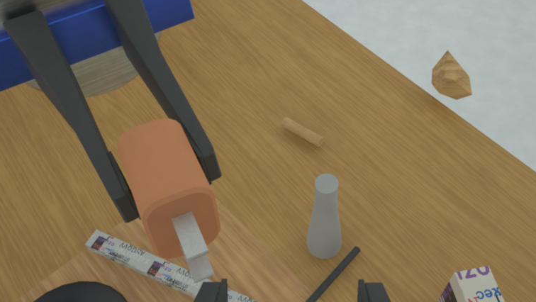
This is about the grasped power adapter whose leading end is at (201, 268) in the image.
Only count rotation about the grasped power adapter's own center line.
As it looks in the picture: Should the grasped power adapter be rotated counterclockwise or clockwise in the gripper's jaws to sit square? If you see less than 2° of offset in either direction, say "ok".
Counterclockwise
